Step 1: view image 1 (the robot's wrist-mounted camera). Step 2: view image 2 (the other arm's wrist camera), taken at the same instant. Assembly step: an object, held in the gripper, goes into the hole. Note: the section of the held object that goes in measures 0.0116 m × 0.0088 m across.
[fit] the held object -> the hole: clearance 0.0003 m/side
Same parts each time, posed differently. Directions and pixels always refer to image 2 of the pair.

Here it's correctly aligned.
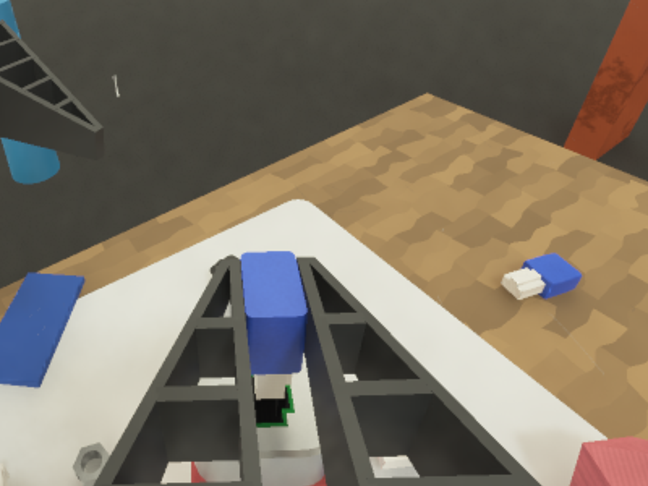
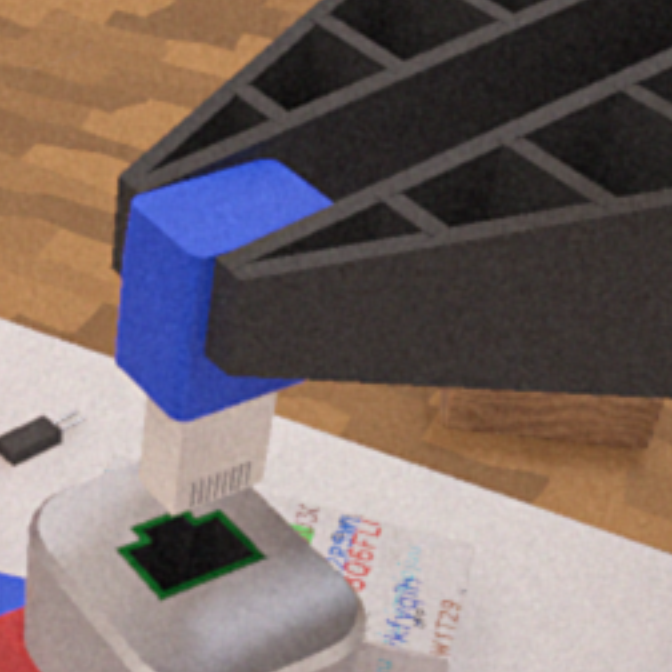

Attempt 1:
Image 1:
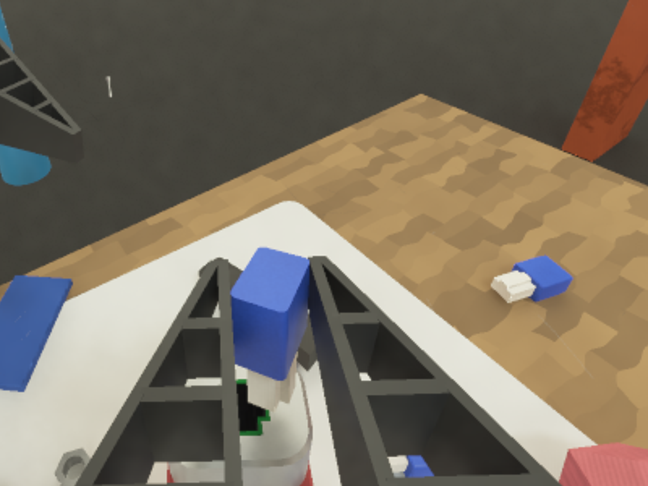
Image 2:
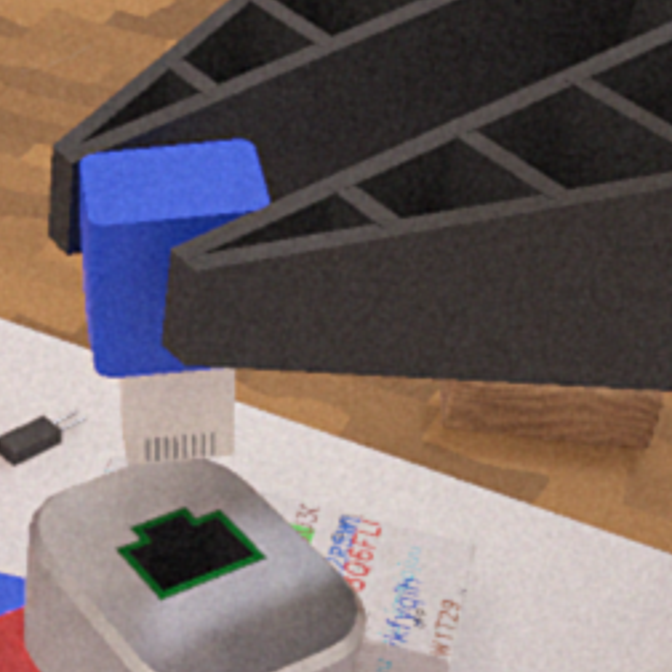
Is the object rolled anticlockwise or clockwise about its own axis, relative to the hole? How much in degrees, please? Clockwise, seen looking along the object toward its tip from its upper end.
27° clockwise
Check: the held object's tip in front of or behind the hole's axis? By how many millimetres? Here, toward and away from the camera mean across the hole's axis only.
6.0 mm behind
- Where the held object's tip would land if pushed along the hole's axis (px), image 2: (168,514)
